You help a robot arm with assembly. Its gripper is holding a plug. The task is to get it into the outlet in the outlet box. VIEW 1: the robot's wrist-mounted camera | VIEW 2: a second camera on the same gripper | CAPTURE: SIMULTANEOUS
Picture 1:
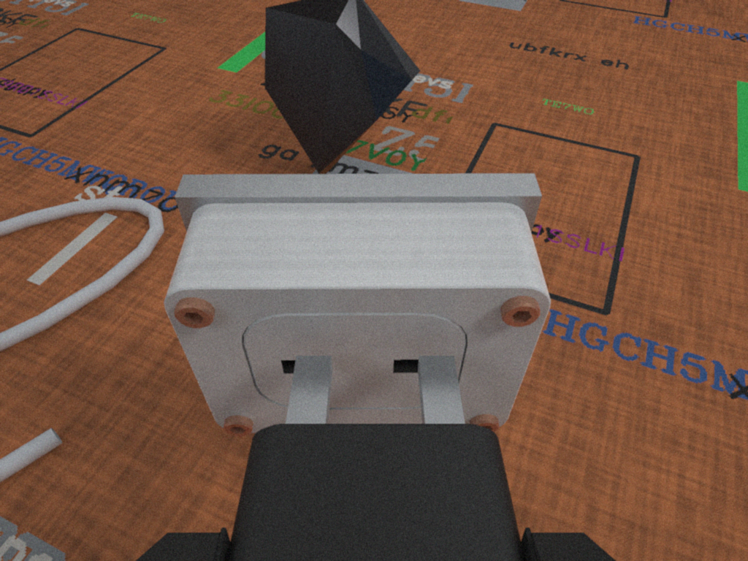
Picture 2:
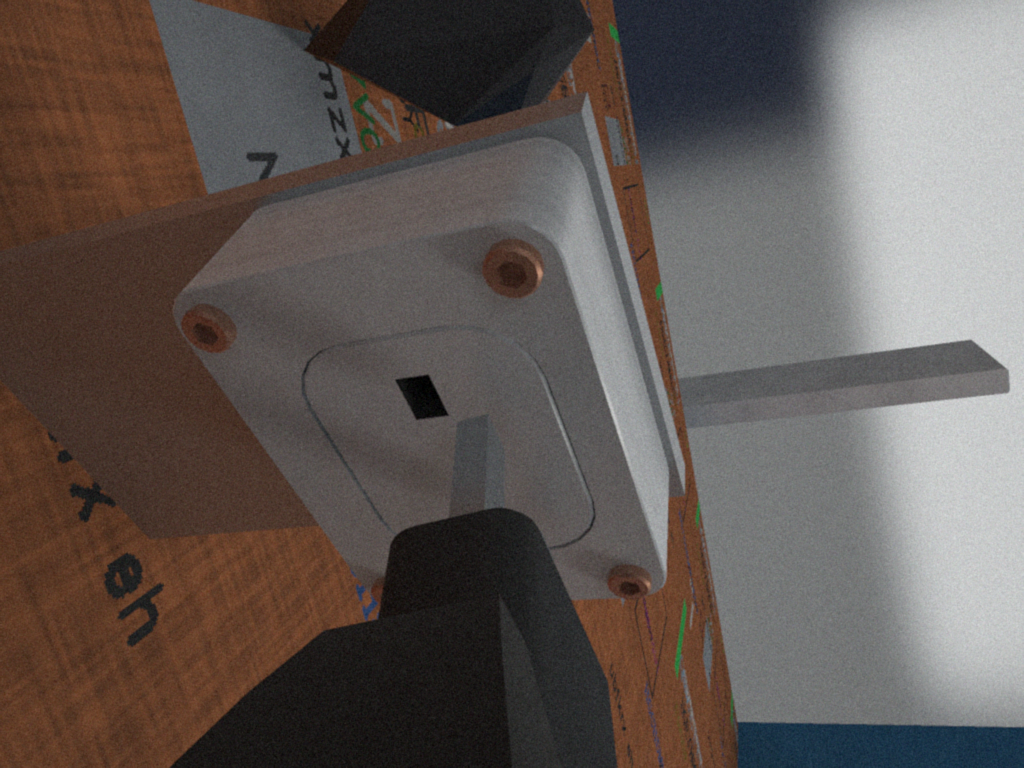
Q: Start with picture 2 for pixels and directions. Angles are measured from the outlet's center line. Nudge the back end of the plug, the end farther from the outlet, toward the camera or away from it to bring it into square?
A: Away from it

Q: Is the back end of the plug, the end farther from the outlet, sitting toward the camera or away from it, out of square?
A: Toward the camera

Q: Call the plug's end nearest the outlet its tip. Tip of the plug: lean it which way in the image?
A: Right

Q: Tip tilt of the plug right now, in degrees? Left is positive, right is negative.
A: +9°
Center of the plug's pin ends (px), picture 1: (375,361)
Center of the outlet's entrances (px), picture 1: (355,366)
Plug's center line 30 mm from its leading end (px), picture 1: (375,518)
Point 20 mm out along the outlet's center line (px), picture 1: (353,464)
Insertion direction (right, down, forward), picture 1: [-0.01, -0.74, 0.67]
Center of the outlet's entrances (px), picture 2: (452,457)
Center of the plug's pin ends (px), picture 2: (509,493)
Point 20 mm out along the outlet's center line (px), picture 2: (413,579)
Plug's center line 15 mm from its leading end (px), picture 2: (509,585)
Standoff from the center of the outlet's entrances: 4.1 mm
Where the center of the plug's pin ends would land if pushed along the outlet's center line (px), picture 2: (514,470)
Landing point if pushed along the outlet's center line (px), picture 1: (374,343)
